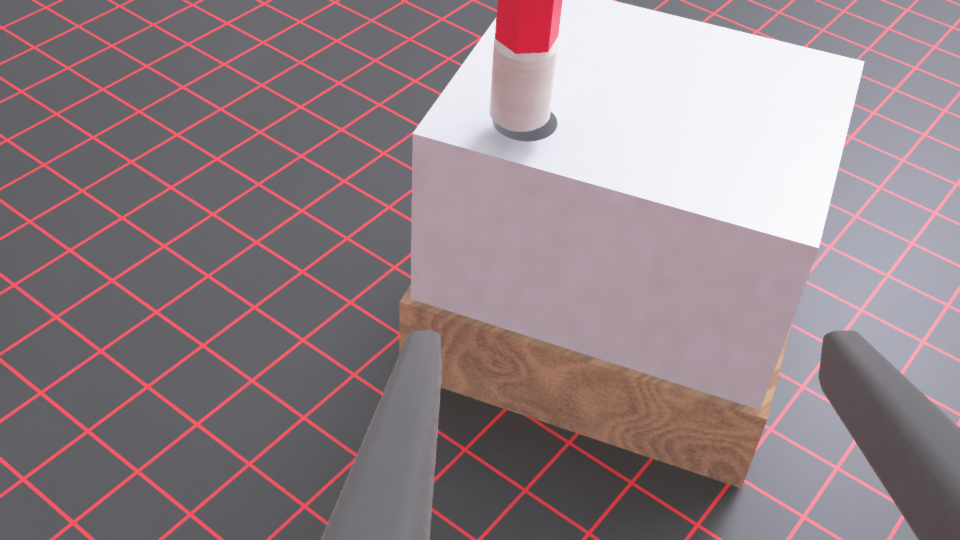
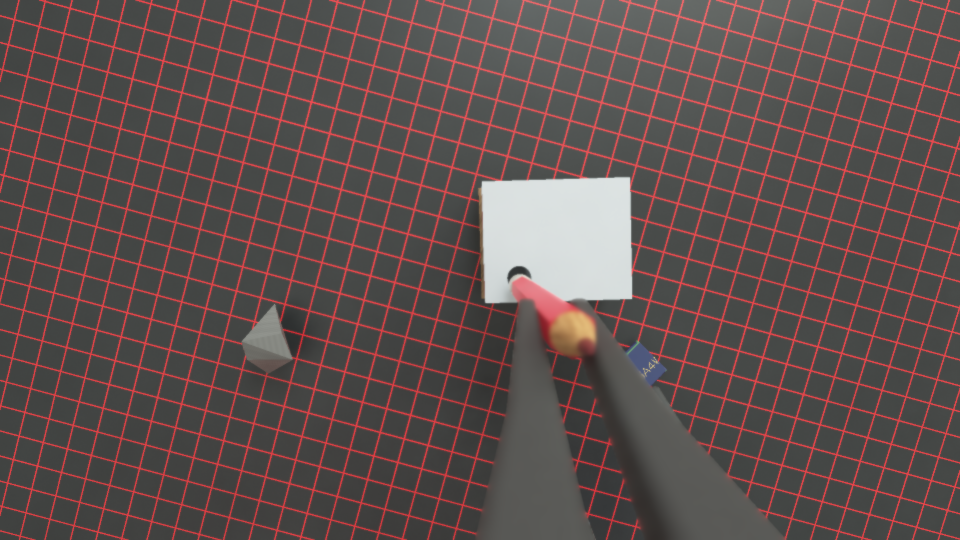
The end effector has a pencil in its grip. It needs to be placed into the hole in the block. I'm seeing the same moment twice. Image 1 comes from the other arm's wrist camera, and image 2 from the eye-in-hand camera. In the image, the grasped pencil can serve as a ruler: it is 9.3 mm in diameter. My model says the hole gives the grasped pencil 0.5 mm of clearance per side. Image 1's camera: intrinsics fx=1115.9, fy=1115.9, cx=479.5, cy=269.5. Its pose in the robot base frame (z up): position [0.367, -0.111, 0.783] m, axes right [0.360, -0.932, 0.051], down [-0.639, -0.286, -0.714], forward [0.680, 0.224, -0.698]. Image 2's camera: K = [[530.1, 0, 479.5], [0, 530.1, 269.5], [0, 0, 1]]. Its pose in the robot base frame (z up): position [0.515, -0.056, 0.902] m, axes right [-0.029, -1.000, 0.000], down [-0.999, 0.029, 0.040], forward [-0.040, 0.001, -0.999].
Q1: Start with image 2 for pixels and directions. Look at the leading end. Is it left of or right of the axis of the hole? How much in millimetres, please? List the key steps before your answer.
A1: Leading end at [519, 285], hole at [519, 277]
Gap along the axis ≈ 2.7 mm
Pushed straight in, it lands at [519, 284]
Its miss has a component of 0.0 px left
Scale that way ≈ 2.37 px/mm
Offset = 0.0 / 2.37 = 0.0 mm
Answer: 0.0 mm
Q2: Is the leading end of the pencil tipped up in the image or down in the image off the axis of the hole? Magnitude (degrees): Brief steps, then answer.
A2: Leading end at [519, 285]
50 mm back along its center line: [531, 296]
If it were straight, that would be at [531, 296]
The difference has a component of 0.0 px down in the image
At about 3.09 px/mm, that's 0.0 / 3.09 = 0.0 mm
Its tail end leans asin(0.0 / 50) = 0° that way
Answer: 0°
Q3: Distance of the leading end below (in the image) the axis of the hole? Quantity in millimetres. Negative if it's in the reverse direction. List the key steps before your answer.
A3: Leading end at [519, 285], hole at [519, 277]
Gap along the axis ≈ 2.7 mm
Pushed straight in, it lands at [519, 284]
Its miss has a component of 7.0 px down in the image
Scale that way ≈ 2.37 px/mm
Offset = 7.0 / 2.37 = 3.0 mm
Answer: 3.0
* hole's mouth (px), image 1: [524, 121]
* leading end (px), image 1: [519, 117]
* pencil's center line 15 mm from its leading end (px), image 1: [527, 32]
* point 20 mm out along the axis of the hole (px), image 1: [535, 8]
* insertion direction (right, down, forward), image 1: [-0.05, 0.71, 0.70]
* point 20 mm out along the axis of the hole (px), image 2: [523, 280]
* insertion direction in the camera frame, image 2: [0.00, -0.04, 1.00]
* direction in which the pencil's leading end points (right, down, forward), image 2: [0.00, -0.04, 1.00]
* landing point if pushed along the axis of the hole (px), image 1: [517, 131]
